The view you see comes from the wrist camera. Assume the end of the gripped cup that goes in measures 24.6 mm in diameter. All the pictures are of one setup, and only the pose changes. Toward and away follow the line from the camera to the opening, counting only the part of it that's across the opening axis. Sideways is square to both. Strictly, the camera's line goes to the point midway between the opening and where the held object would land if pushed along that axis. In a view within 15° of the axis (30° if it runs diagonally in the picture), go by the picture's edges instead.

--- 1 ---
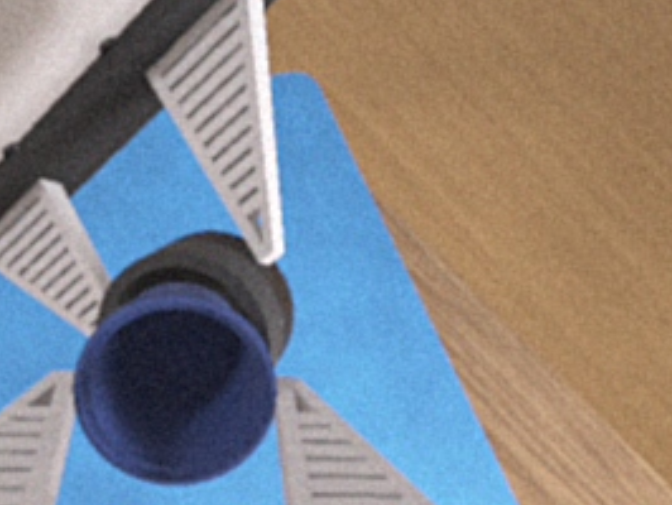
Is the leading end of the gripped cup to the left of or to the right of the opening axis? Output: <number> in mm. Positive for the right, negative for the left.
2.2
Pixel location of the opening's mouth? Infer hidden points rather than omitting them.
(180, 342)
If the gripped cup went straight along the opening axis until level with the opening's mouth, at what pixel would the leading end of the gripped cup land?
(190, 335)
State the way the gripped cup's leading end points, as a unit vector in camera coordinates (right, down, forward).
[-0.04, -0.36, 0.93]

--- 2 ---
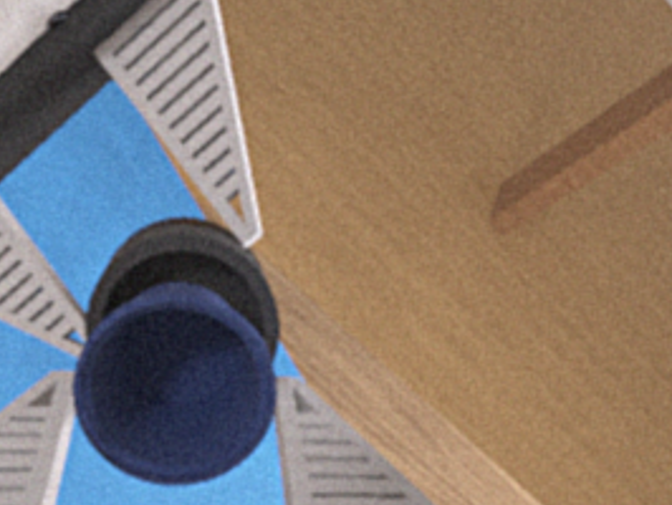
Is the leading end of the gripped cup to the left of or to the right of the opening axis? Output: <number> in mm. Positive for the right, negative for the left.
-0.7
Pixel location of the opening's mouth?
(183, 332)
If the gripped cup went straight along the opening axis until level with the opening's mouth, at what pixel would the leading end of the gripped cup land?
(178, 345)
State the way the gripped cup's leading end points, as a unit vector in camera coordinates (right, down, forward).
[-0.04, -0.35, 0.93]

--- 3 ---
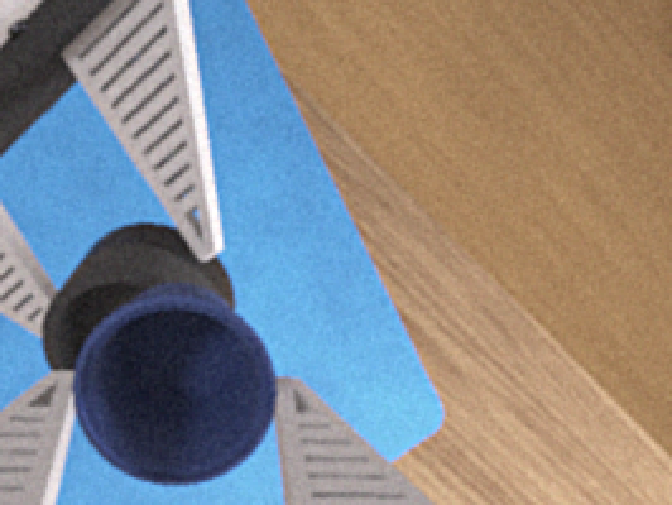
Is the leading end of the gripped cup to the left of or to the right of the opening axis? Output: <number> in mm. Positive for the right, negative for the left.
8.3
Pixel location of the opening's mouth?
(129, 352)
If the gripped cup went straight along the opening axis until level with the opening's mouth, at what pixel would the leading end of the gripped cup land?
(184, 333)
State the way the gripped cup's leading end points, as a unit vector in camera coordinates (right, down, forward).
[-0.04, -0.36, 0.93]

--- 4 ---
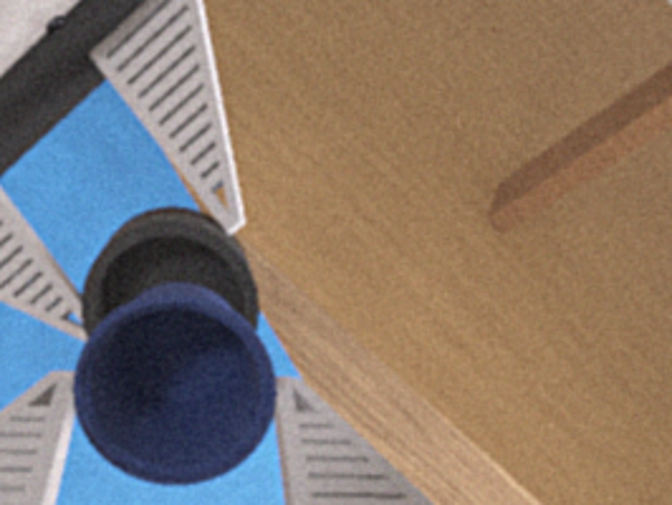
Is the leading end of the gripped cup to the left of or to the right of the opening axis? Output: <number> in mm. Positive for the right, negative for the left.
2.4
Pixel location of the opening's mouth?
(170, 311)
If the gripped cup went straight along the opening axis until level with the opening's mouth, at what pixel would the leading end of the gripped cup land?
(180, 325)
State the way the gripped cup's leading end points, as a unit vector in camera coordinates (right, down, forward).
[-0.04, -0.36, 0.93]

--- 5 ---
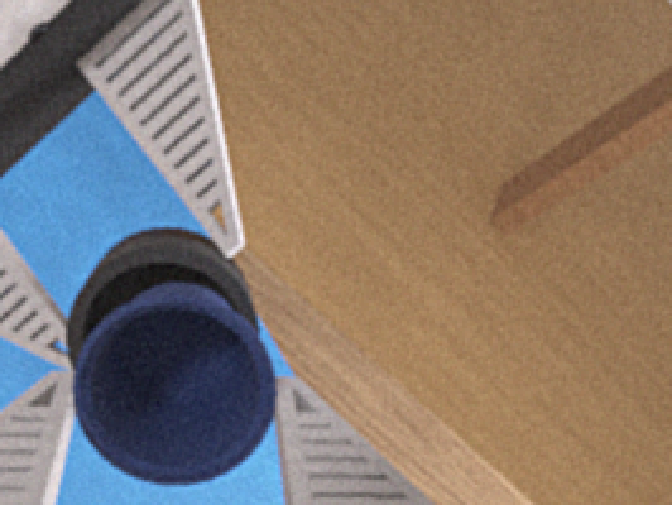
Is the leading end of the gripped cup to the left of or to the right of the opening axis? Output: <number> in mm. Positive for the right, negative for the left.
3.0
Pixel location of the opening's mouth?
(163, 343)
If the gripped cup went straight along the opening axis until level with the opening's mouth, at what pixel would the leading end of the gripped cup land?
(179, 345)
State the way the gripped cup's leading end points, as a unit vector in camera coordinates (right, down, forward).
[-0.04, -0.35, 0.94]

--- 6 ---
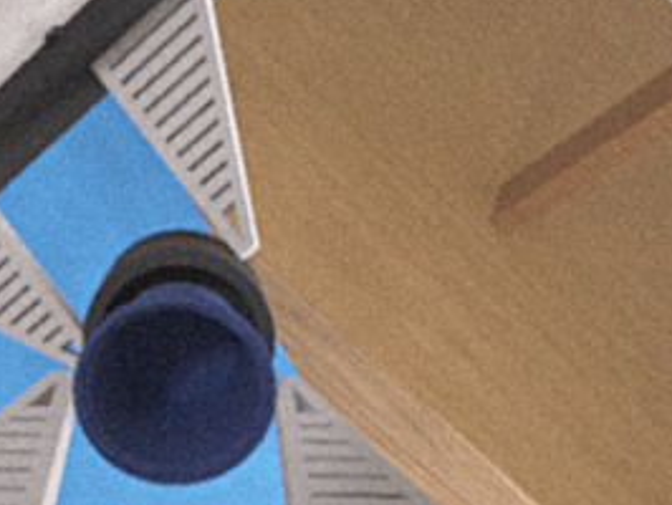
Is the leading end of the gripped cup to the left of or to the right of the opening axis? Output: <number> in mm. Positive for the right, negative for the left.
0.0
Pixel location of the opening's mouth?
(179, 345)
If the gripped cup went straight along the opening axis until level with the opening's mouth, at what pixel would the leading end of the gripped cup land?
(179, 345)
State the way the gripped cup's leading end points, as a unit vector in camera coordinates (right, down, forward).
[-0.04, -0.36, 0.93]

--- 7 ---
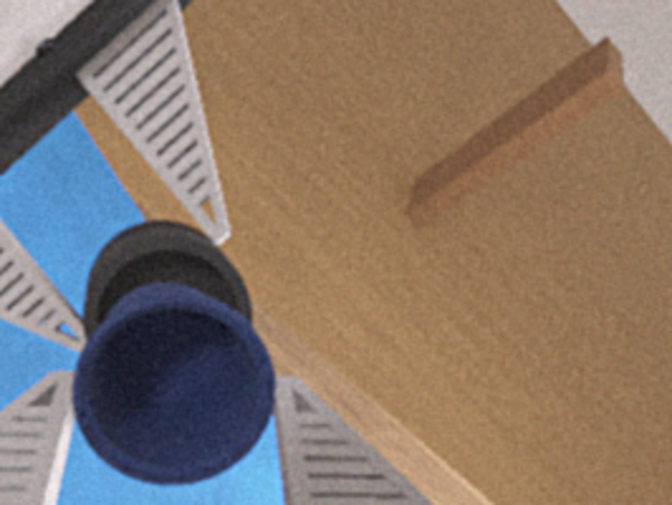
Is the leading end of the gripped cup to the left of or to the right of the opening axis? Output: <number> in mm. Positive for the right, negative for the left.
-2.0
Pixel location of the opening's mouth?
(168, 321)
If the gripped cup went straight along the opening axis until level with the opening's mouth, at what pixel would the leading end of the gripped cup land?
(158, 317)
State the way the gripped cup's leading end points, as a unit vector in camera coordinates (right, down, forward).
[-0.15, -0.35, 0.92]

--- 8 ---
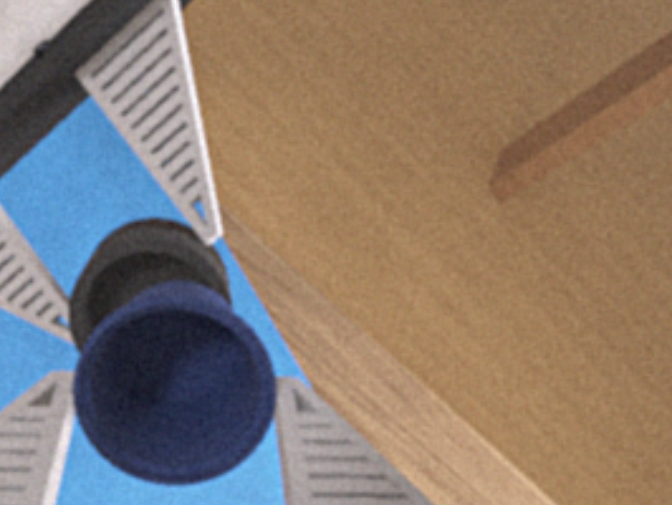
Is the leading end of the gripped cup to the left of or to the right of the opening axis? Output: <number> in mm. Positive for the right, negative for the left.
6.4
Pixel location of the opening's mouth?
(151, 320)
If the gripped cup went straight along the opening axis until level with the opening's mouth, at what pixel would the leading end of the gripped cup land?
(182, 305)
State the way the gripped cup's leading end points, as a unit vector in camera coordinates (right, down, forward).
[-0.04, -0.37, 0.93]
